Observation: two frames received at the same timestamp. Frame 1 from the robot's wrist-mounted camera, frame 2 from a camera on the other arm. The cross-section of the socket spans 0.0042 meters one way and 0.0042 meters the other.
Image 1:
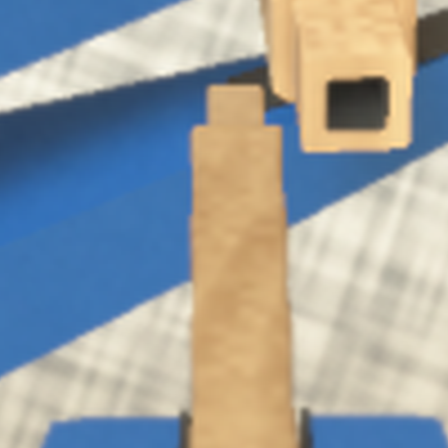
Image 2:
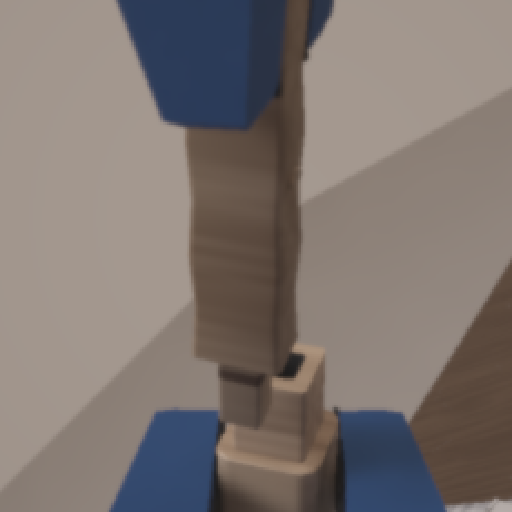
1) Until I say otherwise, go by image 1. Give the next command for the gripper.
Tilt the gripped insert's rear end 3.0° right, pivoting on its tip. Move the gripped insert 8.1 mm right and 1.6 mm to the far side. Then push it straight in.
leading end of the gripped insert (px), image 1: [235, 107]
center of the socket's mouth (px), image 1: [356, 105]
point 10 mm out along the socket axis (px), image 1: [374, 189]
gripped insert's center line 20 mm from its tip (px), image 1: [240, 298]
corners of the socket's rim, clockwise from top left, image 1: [326, 80], [388, 77], [386, 129], [325, 132]
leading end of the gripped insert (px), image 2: [245, 412]
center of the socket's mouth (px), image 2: [278, 363]
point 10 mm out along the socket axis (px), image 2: [278, 272]
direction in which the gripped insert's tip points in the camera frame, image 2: [-0.01, 0.85, 0.52]
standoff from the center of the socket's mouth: 0.3 mm
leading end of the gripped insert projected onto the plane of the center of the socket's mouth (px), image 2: [245, 415]
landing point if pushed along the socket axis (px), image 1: [235, 104]
